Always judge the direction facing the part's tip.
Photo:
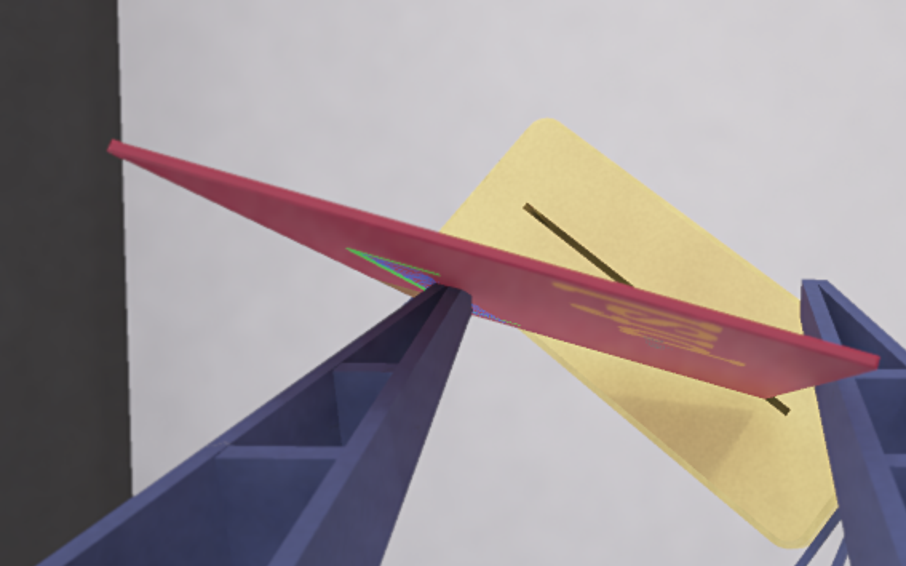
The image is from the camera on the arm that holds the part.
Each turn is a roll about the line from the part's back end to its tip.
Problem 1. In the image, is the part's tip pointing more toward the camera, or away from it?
Away
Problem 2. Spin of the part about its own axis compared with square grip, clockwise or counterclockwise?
Counterclockwise
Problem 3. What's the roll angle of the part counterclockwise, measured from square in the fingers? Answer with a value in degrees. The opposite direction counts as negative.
15.2
